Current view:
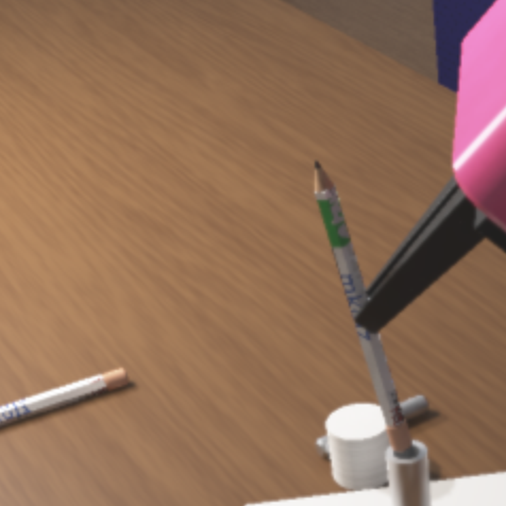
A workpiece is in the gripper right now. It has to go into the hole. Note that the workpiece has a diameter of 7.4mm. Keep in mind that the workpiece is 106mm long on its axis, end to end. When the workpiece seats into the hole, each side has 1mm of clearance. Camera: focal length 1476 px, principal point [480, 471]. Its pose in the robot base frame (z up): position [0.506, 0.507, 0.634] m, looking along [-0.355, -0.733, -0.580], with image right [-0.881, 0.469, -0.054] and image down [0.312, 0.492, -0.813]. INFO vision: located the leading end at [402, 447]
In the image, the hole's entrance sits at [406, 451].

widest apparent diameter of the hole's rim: 27 px
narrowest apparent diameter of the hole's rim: 15 px
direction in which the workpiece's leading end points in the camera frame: [0.23, 0.83, 0.52]
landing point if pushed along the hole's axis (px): [403, 451]
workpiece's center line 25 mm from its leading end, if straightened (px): [396, 386]
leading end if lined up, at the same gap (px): [406, 448]
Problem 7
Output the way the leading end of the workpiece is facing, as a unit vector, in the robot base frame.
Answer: [-0.12, 0.13, -0.98]
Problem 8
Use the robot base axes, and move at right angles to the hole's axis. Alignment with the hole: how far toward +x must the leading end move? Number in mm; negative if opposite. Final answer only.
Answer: -0.8
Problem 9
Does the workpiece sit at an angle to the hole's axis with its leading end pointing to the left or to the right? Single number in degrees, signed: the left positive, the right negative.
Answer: -10
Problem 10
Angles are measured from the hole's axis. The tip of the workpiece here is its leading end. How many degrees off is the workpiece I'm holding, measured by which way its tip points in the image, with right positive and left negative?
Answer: 10°
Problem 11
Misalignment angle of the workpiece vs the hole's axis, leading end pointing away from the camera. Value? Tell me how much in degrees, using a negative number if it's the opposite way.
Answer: -4
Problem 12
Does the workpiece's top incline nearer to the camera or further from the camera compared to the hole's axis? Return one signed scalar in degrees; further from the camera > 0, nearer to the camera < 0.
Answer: 4
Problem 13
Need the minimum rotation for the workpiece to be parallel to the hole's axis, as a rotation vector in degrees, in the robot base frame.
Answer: [-8, -7, 0]
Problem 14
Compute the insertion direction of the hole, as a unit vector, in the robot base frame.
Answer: [0.00, 0.00, -1.00]
